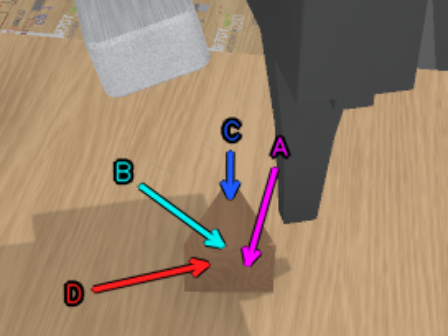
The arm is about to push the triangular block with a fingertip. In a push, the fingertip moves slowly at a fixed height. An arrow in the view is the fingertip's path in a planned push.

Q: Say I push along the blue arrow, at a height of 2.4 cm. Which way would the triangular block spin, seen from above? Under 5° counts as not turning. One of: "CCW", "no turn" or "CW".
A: no turn
